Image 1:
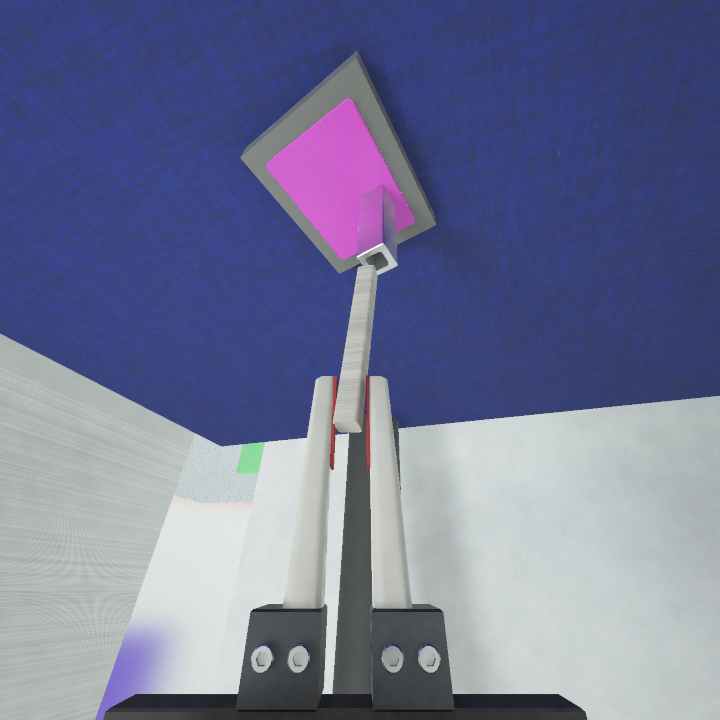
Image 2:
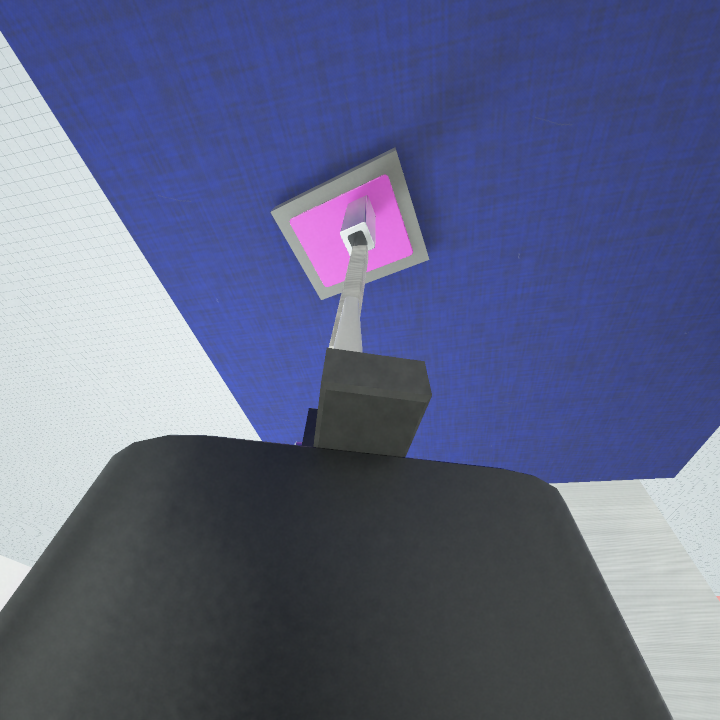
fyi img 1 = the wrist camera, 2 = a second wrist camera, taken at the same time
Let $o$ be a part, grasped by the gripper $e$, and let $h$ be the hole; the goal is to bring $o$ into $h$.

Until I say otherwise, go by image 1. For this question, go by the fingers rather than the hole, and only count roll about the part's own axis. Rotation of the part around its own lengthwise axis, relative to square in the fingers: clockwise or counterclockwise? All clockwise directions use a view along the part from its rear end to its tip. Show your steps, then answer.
Across its tip, its midline runs from (359, 274) to (376, 271)
Square in the fingers, that would run from (359, 272) to (376, 273)
So it's rolled about 14° counterclockwise
Final answer: Counterclockwise

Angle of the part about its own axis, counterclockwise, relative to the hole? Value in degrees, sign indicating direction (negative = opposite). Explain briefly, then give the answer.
Across its tip, its midline runs from (359, 274) to (376, 271)
Matched to the hole, that would run from (360, 276) to (375, 269)
So it's rolled about 19° clockwise
Final answer: -19

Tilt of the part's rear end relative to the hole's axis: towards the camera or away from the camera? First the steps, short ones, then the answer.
If it were straight, the part would be seen about 40° from end-on
It's seen about 38° from end-on
Its rear end leans 40 - 38 = 2° towards the camera, so its tip points away from the camera
Final answer: Towards

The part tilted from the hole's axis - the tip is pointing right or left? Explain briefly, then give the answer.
Tip at (367, 272)
50 mm back along its center line: (357, 352)
If it were straight, that would be at (364, 355)
The difference has a component of 7.5 px left
At about 2.49 px/mm, that's 7.5 / 2.49 = 3.0 mm
Its rear end leans asin(3.0 / 50) = 3° that way, so its tip points right
Final answer: Right

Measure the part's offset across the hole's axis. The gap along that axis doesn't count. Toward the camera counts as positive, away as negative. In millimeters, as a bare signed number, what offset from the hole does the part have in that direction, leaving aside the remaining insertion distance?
-2.5

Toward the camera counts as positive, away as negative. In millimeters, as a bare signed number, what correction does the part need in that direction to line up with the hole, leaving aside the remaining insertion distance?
2.5

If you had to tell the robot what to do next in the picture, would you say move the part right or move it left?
I'd say move it right.
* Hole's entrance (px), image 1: (377, 261)
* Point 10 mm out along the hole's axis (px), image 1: (377, 275)
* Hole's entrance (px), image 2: (357, 240)
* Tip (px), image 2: (360, 253)
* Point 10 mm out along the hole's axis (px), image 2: (356, 247)
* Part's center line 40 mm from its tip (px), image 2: (353, 292)
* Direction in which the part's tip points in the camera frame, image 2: [0.09, -0.69, 0.72]
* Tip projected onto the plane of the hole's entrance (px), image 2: (360, 249)
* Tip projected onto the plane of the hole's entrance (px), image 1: (367, 265)

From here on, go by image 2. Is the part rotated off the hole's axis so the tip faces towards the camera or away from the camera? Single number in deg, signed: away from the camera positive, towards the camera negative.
-3

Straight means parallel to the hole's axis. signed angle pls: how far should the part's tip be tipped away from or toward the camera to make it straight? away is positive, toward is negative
+3°
